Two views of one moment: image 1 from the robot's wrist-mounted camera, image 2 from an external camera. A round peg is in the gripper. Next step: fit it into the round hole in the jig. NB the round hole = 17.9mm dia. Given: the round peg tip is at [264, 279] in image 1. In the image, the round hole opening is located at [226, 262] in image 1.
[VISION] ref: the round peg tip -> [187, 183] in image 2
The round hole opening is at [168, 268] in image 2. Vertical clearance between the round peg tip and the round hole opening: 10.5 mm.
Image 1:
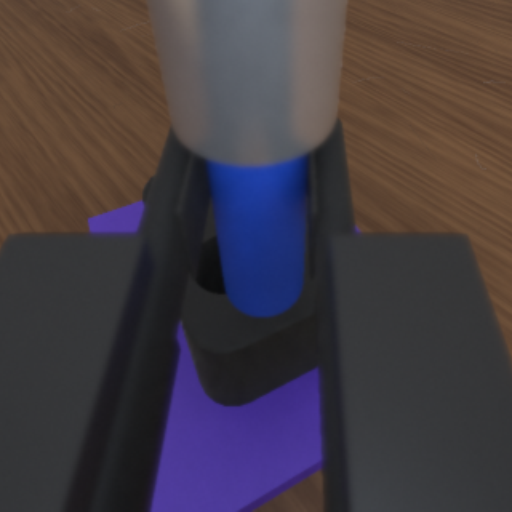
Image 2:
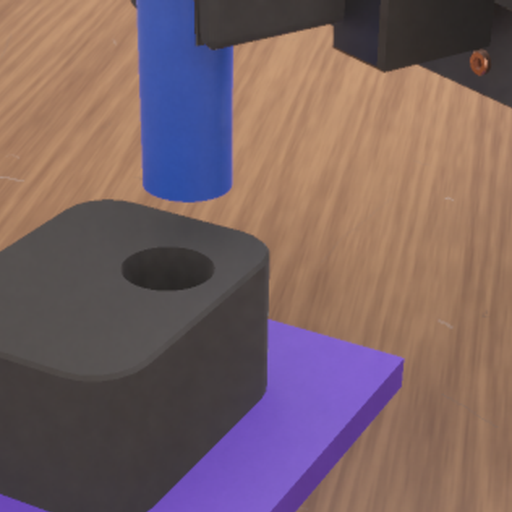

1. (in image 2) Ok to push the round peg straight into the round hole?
No. Shift the round peg 4.1 mm left and 15.1 mm toward the camera. Then push it straight in.
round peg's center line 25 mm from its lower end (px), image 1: [260, 207]
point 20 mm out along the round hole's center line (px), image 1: [218, 211]
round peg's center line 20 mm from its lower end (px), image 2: [186, 83]
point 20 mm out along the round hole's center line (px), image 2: [165, 169]
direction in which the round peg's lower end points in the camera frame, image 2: [-0.04, 0.82, 0.58]
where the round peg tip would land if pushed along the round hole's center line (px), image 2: [188, 232]
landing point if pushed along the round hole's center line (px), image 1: [265, 304]
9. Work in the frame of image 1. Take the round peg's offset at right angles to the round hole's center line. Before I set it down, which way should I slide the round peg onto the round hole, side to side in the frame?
Left
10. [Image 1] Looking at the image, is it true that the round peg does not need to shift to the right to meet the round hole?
Yes
